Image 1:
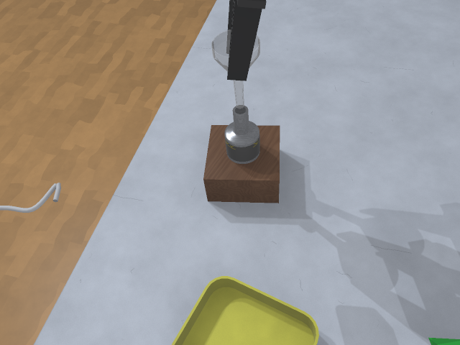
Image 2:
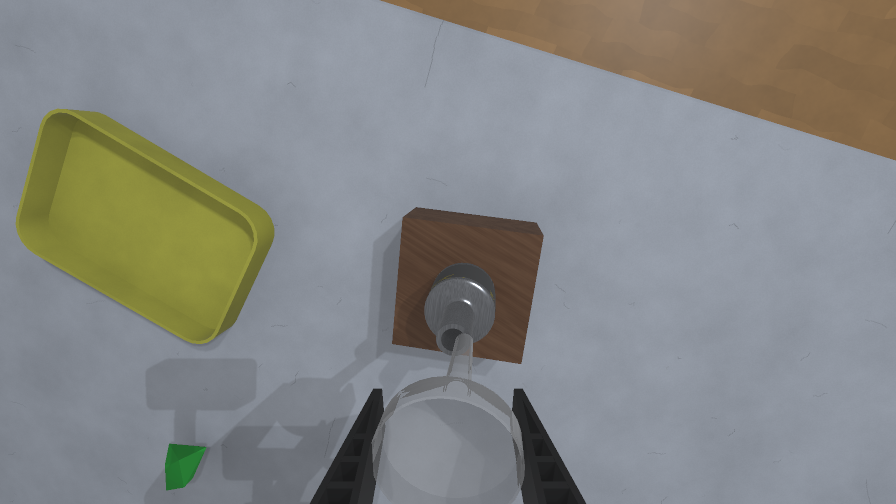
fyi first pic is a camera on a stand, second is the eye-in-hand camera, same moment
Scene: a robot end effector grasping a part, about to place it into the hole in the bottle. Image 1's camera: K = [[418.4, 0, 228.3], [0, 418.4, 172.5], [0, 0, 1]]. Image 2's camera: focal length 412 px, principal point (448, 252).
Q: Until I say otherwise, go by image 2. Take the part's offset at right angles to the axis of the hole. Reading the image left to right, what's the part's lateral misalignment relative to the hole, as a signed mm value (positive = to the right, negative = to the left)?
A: +5.1 mm

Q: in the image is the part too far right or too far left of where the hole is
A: too far right

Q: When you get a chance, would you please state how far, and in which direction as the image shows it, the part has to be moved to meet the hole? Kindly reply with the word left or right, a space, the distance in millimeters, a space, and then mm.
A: left 5.1 mm

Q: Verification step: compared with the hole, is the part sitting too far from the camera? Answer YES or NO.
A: NO

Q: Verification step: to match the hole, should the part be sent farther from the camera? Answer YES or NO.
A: YES
